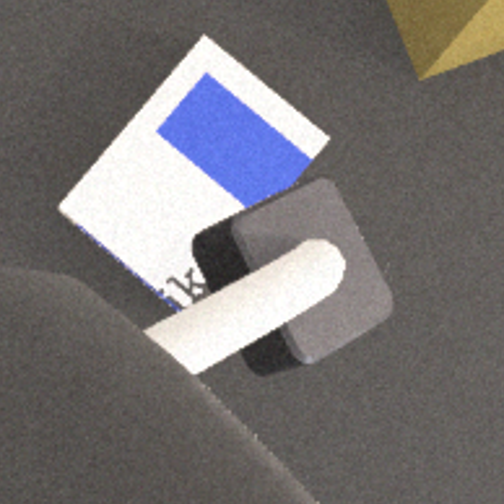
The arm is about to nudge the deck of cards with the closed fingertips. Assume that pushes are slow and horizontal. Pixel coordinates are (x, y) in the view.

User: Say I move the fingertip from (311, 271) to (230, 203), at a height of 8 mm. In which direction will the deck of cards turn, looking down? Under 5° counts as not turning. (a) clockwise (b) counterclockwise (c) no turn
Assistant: c
